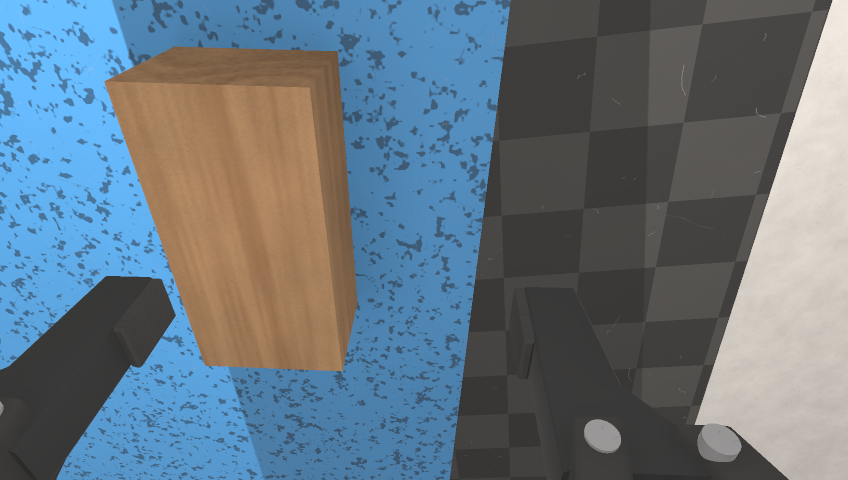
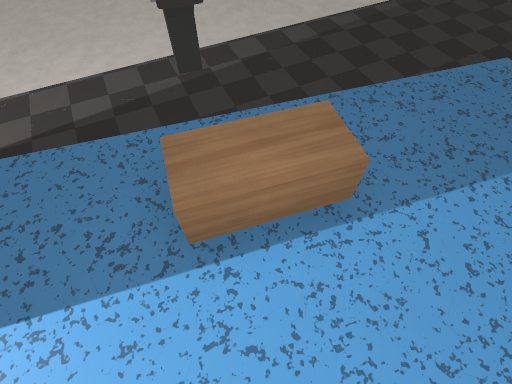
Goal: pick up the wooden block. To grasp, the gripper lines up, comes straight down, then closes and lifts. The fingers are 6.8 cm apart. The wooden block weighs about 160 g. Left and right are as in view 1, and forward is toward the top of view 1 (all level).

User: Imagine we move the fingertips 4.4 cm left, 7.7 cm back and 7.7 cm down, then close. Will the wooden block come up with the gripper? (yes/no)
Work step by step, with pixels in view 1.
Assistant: Open fingertips: [207, 311] and [366, 315]
Their height above the table: 2.2 cm
Way in: clear.
The fingers overlap it by 1.9 cm from their tips.
Width at the pads: 5.5 cm
Once gripped, the pads press on it head-on.
Weight: about 160 g
Center of mass: [265, 222], 4.5 cm horizontally from the middle of where it's gripped
The pads can hold that.
Answer: yes

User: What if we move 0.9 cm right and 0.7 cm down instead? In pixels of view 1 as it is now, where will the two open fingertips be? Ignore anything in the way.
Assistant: [227, 275] and [550, 284]

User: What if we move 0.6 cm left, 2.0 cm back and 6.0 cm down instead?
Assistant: [257, 222] and [464, 227]

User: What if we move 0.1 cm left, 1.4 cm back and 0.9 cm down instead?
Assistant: [201, 316] and [496, 325]

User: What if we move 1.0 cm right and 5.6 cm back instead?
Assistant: [269, 458] and [527, 468]

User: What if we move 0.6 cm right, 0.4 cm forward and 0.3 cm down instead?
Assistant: [201, 272] and [544, 281]

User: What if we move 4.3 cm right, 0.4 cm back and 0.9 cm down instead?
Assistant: [387, 287] and [704, 295]

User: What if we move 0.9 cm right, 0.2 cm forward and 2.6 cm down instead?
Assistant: [255, 222] and [537, 228]
